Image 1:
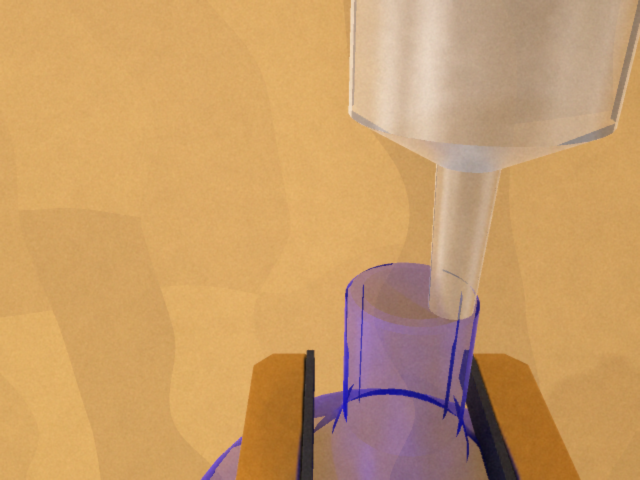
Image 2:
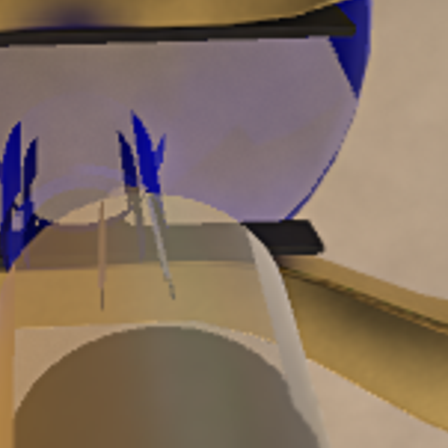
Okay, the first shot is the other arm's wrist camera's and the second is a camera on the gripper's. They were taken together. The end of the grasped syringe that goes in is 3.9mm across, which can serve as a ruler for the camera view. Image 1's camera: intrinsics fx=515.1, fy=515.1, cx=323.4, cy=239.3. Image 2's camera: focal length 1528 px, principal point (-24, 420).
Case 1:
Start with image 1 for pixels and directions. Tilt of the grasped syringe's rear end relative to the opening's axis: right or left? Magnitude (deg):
0°

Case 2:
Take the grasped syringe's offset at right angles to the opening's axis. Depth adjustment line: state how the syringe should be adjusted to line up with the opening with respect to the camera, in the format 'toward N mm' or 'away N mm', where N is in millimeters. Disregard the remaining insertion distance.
away 1.8 mm

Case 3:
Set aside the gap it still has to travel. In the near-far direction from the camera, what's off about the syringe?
It's too near the camera.
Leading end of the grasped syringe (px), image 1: (450, 307)
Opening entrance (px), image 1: (411, 291)
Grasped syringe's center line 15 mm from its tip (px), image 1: (478, 84)
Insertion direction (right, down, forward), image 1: [0.00, 0.90, 0.43]
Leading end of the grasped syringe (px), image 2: (126, 210)
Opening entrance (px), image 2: (83, 244)
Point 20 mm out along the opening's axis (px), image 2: (96, 436)
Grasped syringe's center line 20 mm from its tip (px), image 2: (149, 397)
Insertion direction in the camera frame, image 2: [0.03, -0.55, 0.83]
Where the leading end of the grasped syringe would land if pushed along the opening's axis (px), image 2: (126, 209)
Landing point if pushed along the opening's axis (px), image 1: (450, 308)
